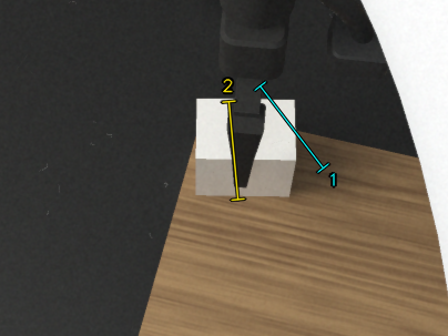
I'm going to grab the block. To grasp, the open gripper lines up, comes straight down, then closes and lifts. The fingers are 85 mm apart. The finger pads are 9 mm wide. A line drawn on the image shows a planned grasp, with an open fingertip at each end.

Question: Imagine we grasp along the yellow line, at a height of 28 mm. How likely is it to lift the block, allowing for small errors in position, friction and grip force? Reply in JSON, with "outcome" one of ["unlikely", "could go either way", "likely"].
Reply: {"outcome": "likely"}
